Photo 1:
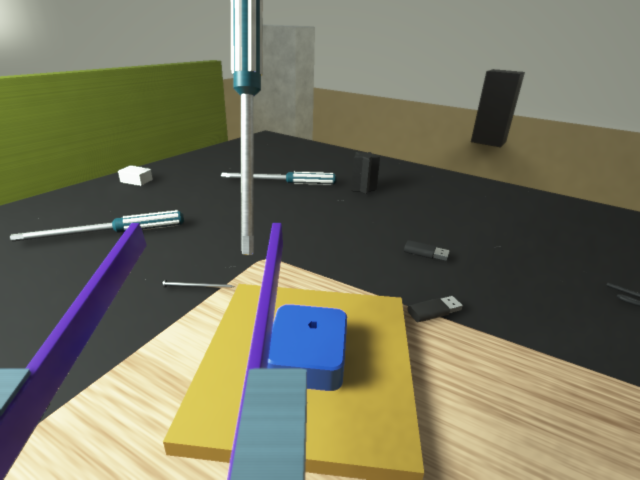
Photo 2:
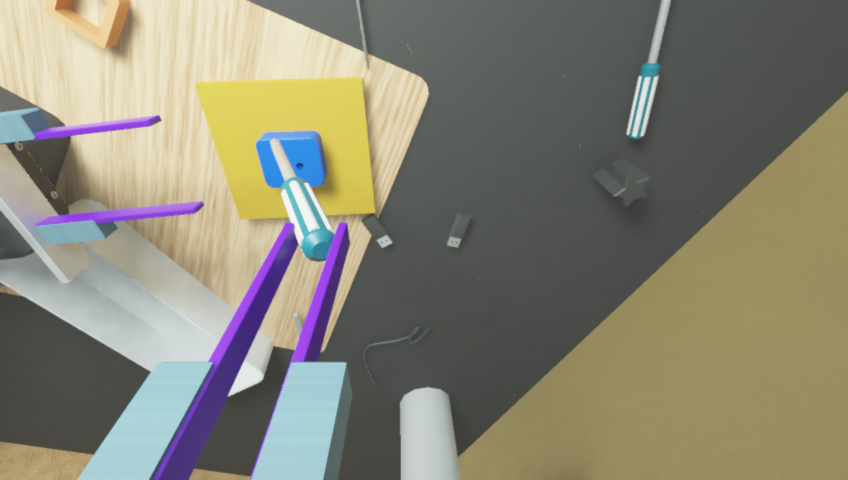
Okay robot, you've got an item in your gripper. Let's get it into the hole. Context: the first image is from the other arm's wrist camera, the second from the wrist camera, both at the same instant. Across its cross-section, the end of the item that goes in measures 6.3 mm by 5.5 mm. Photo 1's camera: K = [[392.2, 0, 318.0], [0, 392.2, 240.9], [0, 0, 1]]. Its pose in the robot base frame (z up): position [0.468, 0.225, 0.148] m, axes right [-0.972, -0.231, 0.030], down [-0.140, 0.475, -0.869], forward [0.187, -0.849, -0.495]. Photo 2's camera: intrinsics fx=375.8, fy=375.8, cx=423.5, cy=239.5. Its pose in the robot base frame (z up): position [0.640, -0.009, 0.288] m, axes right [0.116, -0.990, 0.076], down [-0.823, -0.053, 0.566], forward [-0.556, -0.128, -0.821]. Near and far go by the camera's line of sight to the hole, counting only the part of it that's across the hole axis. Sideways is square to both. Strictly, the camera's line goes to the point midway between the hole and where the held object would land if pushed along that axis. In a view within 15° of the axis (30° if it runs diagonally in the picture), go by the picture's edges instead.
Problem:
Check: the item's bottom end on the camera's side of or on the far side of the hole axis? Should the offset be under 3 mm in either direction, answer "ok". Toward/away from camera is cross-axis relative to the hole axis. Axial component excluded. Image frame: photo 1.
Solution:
far side
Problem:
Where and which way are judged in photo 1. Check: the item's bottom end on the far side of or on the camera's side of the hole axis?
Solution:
far side
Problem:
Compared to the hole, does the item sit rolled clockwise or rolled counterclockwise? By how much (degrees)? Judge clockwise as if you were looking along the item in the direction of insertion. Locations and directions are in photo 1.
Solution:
Hard to tell from this view: somewhere between 23.0 deg clockwise and 8.0 deg counterclockwise. A closer look or another angle would help.
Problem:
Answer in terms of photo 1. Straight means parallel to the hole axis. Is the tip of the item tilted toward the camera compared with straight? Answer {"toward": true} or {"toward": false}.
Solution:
{"toward": true}
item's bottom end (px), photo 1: (247,253)
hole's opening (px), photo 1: (313,324)
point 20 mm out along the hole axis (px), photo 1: (314,297)
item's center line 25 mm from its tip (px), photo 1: (247,206)
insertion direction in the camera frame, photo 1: [-0.03, 0.87, 0.49]
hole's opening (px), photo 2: (300,166)
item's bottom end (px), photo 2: (274,143)
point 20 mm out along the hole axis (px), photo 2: (295,176)
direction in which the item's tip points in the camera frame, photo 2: [-0.43, -0.48, 0.77]
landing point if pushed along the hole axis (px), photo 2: (289,122)
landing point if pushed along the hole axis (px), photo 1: (252,319)
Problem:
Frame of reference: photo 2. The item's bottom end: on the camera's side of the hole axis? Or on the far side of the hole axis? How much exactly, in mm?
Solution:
28.5 mm to the camera's side
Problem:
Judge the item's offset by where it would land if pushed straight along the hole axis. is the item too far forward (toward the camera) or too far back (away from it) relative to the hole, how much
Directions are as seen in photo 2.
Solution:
too far forward, 28.5 mm
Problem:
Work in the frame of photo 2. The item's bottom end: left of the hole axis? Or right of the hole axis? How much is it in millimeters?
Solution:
22.6 mm left
